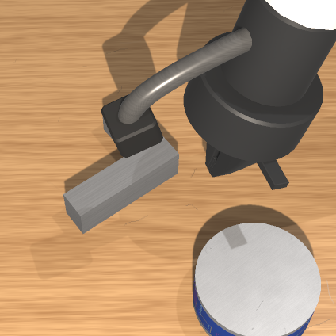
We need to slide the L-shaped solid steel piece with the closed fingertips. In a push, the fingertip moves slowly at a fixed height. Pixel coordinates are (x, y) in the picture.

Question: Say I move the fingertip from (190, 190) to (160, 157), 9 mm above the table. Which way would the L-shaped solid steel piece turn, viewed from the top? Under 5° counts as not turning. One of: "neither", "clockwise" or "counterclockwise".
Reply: counterclockwise
